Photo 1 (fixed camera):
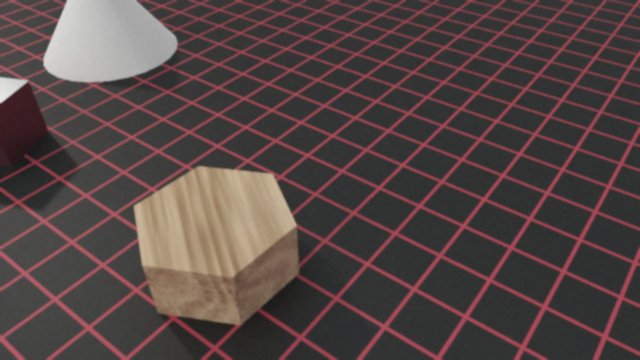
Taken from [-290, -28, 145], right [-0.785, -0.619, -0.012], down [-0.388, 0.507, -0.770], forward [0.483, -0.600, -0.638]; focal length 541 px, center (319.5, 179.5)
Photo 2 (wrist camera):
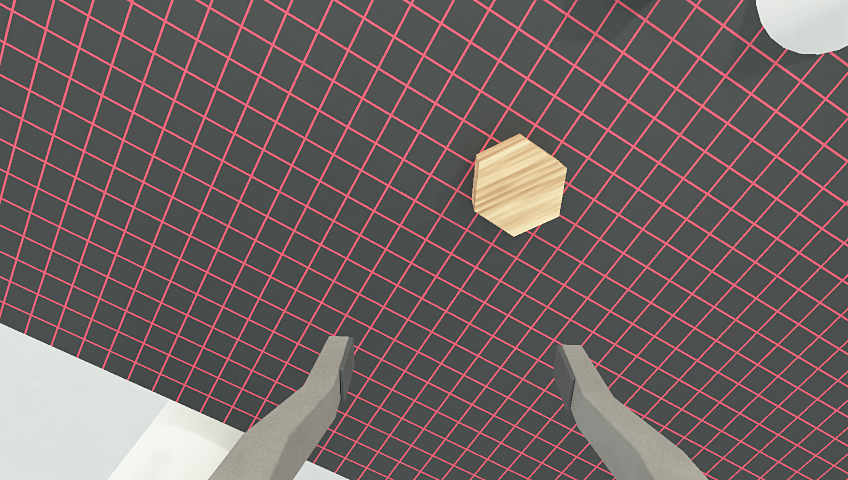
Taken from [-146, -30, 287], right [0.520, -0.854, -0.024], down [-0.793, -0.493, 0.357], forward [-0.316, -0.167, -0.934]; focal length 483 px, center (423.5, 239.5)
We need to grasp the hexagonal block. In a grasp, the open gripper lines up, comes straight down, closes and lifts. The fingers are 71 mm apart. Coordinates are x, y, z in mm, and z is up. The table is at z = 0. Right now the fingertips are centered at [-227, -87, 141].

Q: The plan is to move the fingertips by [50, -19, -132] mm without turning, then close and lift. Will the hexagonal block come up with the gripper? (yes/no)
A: yes

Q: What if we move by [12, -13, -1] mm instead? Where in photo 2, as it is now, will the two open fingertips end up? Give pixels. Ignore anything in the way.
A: [403, 342] and [604, 349]

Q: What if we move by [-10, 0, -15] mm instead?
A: [347, 349] and [529, 356]
